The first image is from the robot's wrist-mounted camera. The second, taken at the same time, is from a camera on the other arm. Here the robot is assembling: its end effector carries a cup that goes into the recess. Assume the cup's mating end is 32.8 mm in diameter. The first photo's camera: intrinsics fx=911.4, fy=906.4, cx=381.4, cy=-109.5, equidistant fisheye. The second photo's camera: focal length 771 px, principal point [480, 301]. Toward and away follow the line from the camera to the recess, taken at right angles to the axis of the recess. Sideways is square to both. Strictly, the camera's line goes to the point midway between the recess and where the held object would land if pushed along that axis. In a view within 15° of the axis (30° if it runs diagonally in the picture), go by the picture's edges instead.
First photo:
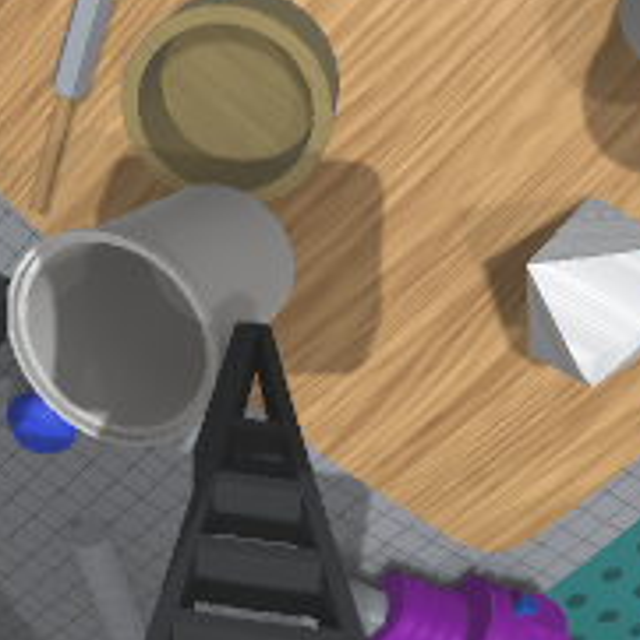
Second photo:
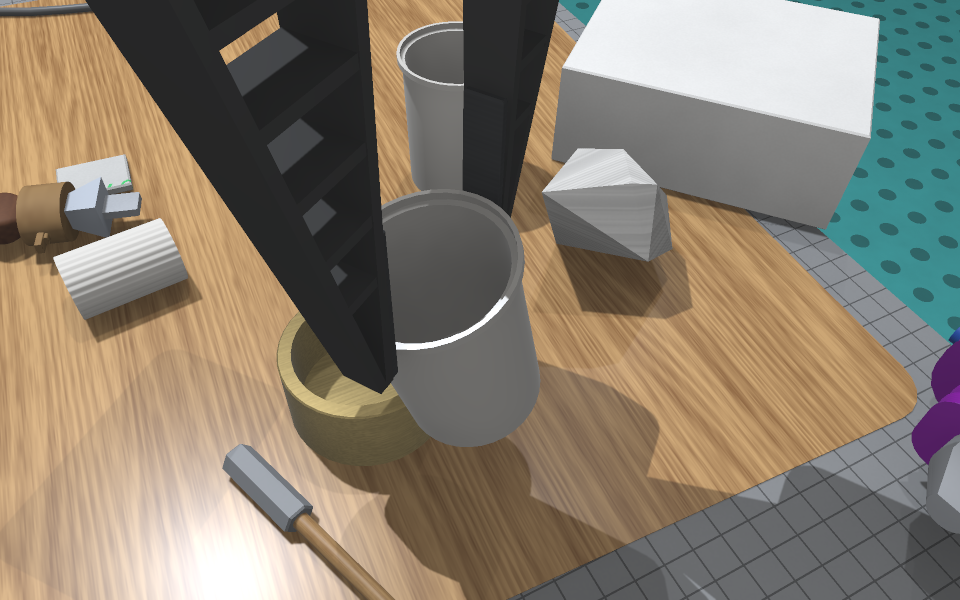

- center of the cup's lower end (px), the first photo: [218, 259]
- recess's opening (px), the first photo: [224, 110]
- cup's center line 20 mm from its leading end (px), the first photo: [178, 289]
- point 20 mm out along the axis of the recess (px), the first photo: [203, 142]
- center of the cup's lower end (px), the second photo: [472, 384]
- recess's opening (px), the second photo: [362, 346]
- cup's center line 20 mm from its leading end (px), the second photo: [455, 341]
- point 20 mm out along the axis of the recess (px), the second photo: [354, 294]
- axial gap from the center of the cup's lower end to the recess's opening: 4.1 mm
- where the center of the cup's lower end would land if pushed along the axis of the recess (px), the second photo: [472, 393]
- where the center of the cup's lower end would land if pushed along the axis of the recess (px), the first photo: [221, 251]
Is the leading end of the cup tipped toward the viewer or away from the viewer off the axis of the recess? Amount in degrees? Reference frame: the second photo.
6° away
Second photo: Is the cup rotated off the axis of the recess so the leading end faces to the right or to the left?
right
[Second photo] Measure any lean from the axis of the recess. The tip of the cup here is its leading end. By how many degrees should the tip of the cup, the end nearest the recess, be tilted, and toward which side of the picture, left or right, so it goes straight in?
13° to the left
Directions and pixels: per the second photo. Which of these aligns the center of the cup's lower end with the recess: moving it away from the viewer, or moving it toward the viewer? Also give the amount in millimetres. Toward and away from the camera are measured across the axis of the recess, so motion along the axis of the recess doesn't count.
17.0 mm away
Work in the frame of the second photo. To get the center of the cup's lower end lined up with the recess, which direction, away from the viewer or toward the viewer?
away
